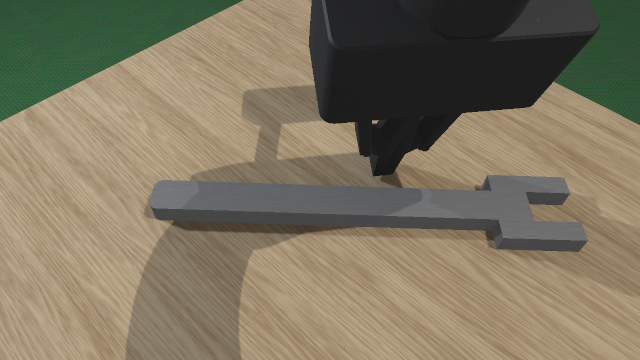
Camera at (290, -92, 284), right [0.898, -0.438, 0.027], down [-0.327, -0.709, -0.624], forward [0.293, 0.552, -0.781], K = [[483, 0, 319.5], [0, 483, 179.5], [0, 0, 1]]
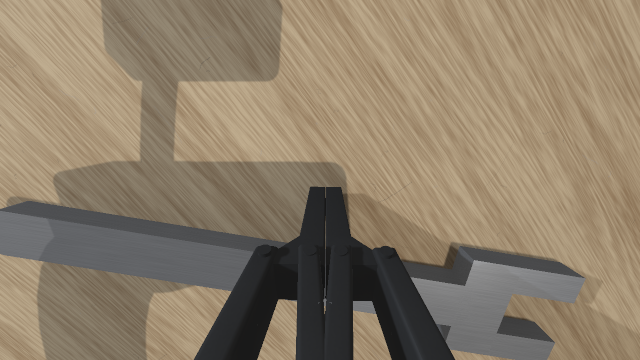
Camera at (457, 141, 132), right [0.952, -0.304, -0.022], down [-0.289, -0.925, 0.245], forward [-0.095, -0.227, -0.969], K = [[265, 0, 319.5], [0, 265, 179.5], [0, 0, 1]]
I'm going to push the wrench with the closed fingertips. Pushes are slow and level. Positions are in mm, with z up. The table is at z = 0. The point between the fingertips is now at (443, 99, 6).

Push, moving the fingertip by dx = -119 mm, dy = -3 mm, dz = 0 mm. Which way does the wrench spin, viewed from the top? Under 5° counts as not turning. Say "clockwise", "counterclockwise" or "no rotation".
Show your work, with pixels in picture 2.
The push goes from (325, 202) to (120, 269).
In picture 2, it goes mostly left.
The center of mass is at (310, 274).
The push's line passes above the center of mass.
Pushing left, above the center of mass, turns it counterclockwise.
Answer: counterclockwise
